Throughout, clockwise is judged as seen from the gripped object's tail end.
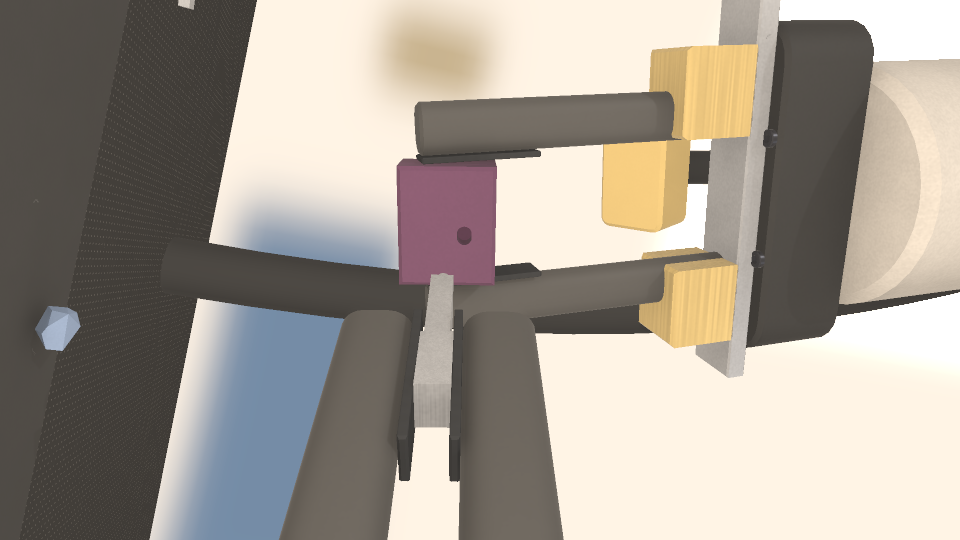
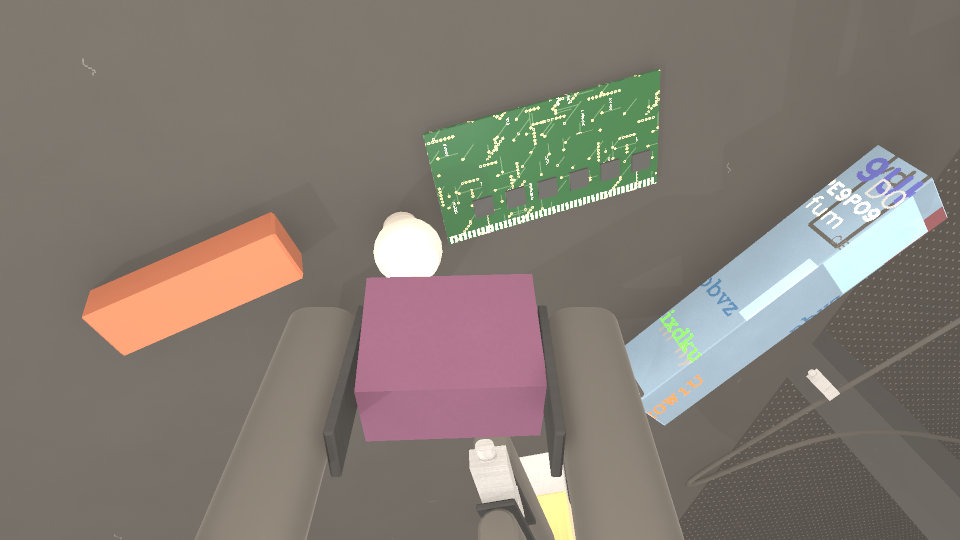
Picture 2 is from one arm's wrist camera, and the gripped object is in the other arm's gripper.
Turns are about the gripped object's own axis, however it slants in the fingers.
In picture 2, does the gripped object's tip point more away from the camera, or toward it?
Toward
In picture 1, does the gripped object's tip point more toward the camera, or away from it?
Away
